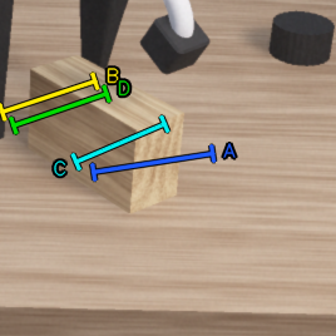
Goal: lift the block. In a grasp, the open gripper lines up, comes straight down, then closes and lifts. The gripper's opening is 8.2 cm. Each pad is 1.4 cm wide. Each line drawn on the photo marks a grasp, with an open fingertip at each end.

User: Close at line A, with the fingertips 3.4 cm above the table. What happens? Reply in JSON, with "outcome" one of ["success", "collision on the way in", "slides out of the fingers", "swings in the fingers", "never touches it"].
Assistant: {"outcome": "slides out of the fingers"}
